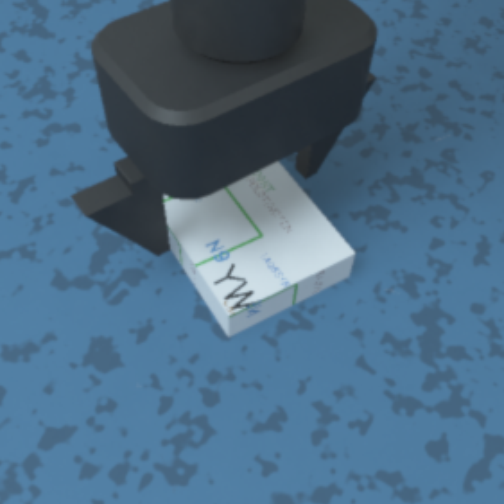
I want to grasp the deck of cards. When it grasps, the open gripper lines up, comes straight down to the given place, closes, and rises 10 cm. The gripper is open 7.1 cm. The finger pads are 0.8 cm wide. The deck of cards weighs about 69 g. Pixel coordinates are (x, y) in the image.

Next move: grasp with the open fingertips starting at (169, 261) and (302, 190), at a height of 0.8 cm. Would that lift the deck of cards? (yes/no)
yes
